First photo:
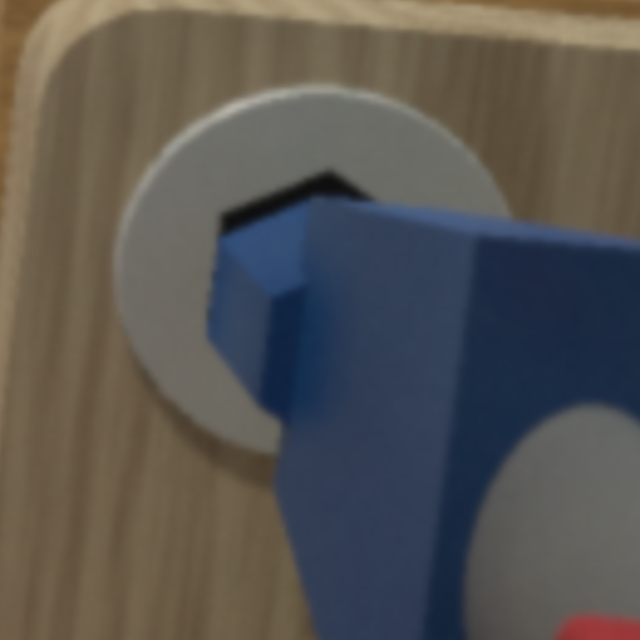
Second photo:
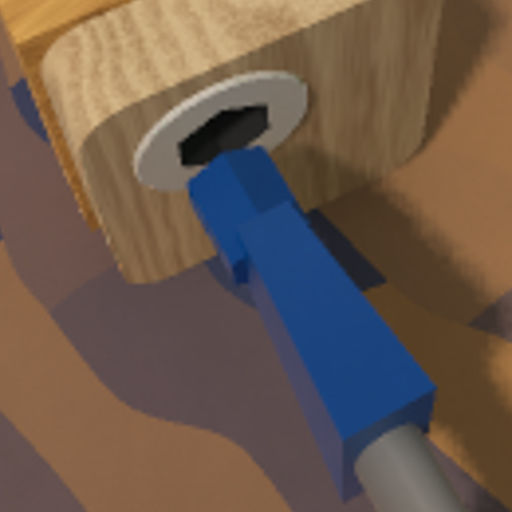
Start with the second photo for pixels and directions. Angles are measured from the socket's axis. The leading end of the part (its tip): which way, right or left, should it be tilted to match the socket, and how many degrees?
Right, 2°
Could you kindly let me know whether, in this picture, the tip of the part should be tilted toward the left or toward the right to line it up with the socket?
The tip should be tilted toward the right.
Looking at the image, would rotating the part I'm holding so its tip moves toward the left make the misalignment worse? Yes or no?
Yes
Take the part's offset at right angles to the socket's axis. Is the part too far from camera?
No
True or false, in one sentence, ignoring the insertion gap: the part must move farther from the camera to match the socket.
True, it must move farther from the camera.
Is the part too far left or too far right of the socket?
left
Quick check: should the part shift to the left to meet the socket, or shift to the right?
It should shift to the right.
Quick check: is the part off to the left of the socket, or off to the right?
It's off to the left.
